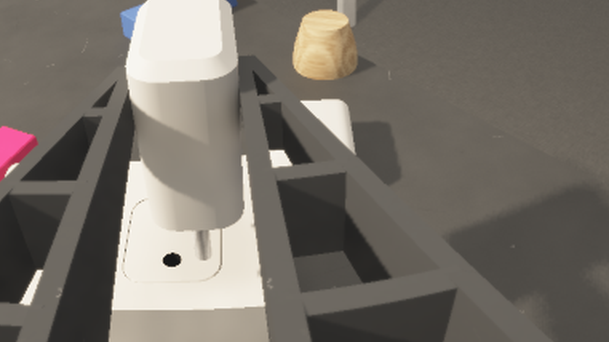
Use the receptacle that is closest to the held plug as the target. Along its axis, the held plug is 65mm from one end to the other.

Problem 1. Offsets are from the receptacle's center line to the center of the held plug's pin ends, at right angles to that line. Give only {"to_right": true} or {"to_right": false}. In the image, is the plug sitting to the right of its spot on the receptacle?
{"to_right": true}
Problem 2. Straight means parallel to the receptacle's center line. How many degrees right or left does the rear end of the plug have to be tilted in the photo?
2.0° left.
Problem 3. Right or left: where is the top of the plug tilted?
right
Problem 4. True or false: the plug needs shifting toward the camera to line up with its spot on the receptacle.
False
